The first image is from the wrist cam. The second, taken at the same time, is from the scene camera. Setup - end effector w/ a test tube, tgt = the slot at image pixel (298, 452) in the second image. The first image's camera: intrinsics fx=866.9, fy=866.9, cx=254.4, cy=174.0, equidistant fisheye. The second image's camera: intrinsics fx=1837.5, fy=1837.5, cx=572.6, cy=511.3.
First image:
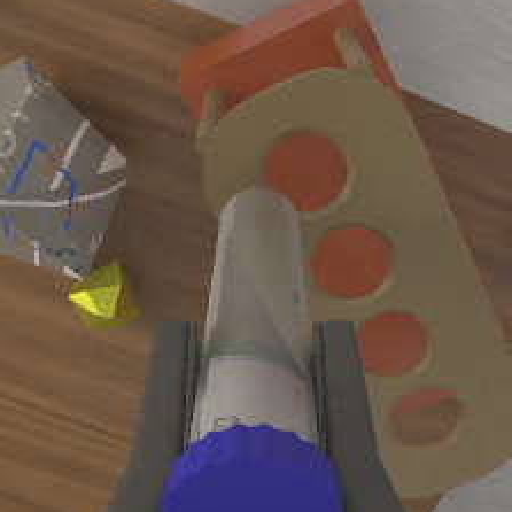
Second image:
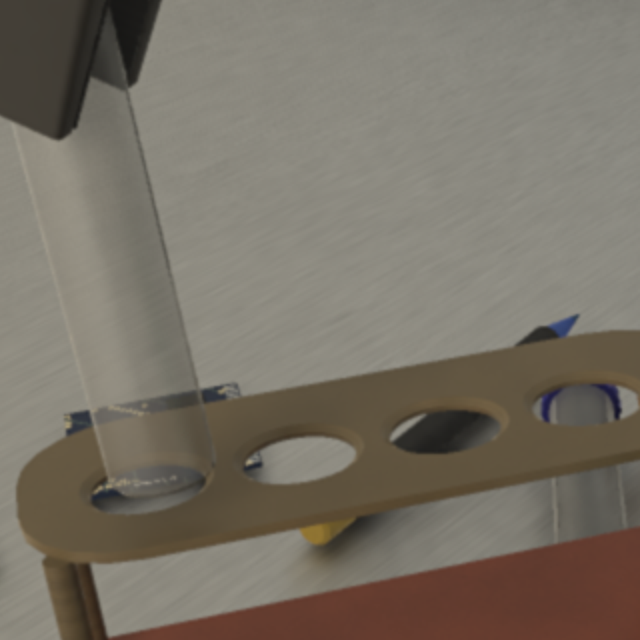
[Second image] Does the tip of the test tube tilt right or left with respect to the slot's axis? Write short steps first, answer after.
Tip at (164, 474)
50 mm back along its center line: (85, 165)
If it were straight, that would be at (99, 163)
The difference has a component of 14.6 px left
At about 7.24 px/mm, that's 14.6 / 7.24 = 2.0 mm
Its back end leans asin(2.0 / 50) = 2° that way, so its tip points right
So: right

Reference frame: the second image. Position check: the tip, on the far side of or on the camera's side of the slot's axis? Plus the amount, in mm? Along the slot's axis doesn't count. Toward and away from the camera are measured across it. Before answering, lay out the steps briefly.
The second image: tip at (164, 474), slot at (298, 452)
The first image: tip at (259, 221), slot at (351, 265)
Let g be the gap along the axis, d the offset away from the second image's camera, and s the offset to the right in the second image
s ≈ -21.4 mm
In the second image it looks -0.1 mm out along the axis: 0.9 g + 0.44 d + 0.02 s = -0.1
In the first image it looks -17.1 mm across the axis (right is positive): 0.99 d + 0.17 s = -17.1
Solving: g = 7.0 mm, d = -13.6 mm
So: camera's side, 13.6 mm

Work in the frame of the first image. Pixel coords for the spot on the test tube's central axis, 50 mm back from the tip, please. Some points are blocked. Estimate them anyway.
(256, 330)

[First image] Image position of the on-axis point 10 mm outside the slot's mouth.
(355, 285)

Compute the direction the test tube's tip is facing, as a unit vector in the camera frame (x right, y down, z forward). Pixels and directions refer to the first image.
[0.01, -0.30, 0.95]

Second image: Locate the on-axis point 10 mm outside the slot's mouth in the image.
(289, 397)

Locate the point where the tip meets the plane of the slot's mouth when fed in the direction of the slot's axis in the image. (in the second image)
(172, 513)

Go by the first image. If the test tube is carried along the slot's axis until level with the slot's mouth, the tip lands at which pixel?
(259, 209)

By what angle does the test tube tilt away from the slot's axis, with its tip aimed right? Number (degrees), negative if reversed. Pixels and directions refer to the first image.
0
